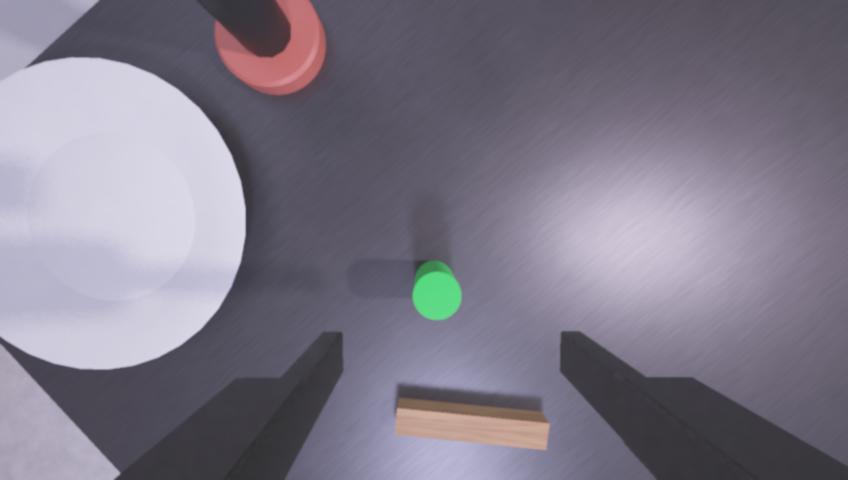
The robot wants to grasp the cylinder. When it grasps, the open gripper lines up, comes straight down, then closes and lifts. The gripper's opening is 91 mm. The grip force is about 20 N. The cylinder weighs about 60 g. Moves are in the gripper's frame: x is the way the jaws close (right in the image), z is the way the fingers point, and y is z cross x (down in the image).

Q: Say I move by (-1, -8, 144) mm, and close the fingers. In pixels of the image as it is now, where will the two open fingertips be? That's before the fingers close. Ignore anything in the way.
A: (383, 276) and (489, 276)

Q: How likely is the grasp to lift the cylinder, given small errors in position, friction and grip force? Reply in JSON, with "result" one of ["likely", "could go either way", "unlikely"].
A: {"result": "likely"}

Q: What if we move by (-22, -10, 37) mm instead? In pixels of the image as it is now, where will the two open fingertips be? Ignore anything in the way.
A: (319, 306) and (490, 306)

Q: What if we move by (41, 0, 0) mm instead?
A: (441, 352) and (657, 351)

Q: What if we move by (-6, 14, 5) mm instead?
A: (331, 378) and (539, 378)

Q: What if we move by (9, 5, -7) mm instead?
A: (360, 372) and (588, 371)

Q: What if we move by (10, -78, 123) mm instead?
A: (393, 193) and (508, 192)

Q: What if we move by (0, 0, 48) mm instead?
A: (364, 318) and (524, 318)

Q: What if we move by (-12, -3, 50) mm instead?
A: (344, 312) and (503, 312)

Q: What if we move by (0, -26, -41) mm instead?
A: (306, 319) and (621, 319)
